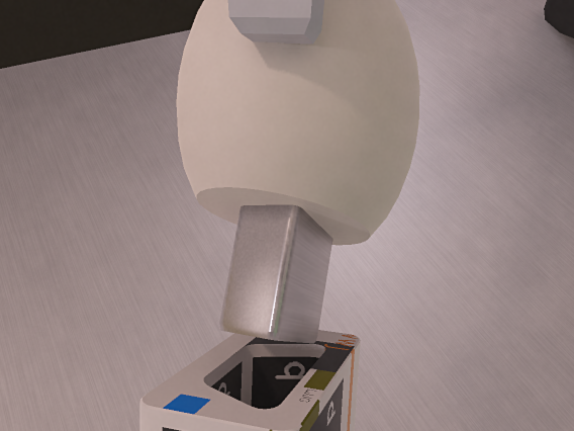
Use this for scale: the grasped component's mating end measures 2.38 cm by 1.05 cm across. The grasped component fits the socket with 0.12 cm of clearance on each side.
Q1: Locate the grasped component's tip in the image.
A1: (267, 337)
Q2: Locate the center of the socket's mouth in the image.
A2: (264, 367)
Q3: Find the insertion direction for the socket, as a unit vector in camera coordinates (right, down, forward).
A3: [-0.05, 0.99, 0.16]
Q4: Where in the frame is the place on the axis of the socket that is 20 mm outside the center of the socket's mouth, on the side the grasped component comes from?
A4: (270, 234)
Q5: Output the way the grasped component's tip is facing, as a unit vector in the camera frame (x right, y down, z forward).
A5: [-0.16, 0.98, -0.15]
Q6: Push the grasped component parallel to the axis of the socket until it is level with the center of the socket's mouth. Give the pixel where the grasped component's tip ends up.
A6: (266, 361)
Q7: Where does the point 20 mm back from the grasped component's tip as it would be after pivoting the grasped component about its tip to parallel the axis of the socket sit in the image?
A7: (272, 205)
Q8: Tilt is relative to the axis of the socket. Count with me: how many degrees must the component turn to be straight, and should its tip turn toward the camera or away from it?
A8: 17 degrees, away from the camera.
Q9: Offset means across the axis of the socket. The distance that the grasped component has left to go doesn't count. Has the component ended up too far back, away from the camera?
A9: Yes
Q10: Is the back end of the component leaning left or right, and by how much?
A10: Right, 8°
